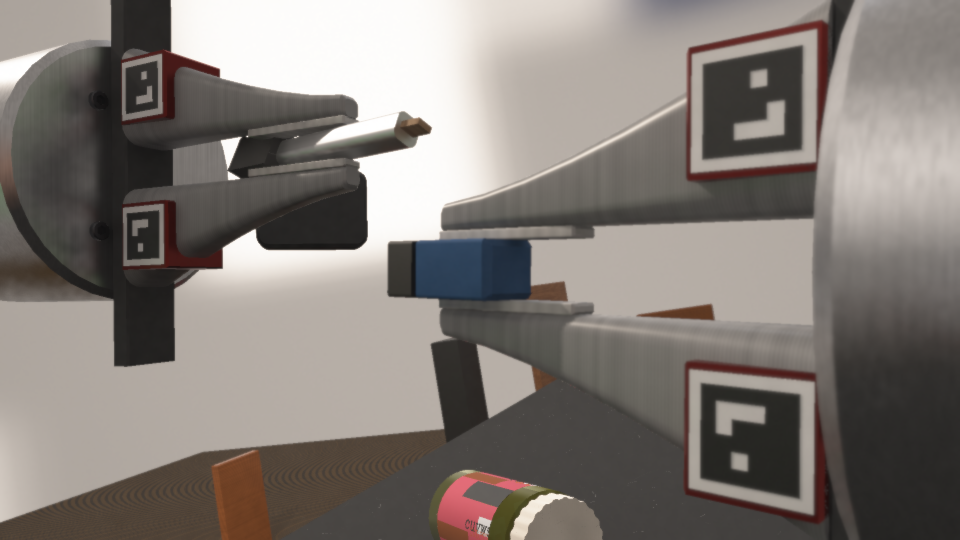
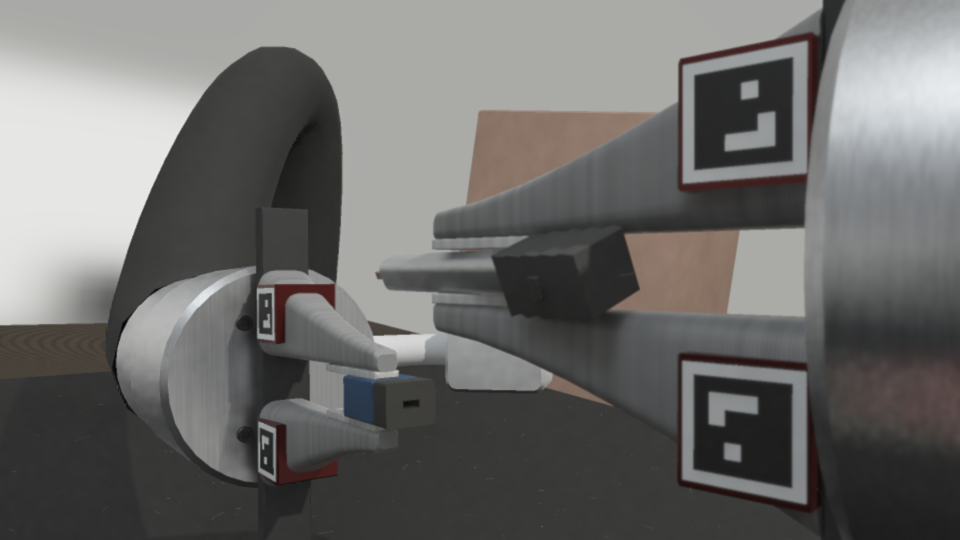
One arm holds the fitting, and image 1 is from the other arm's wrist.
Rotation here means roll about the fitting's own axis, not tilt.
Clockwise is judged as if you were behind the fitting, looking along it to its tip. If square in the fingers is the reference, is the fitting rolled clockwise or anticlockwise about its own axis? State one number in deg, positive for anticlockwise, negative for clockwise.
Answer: 23
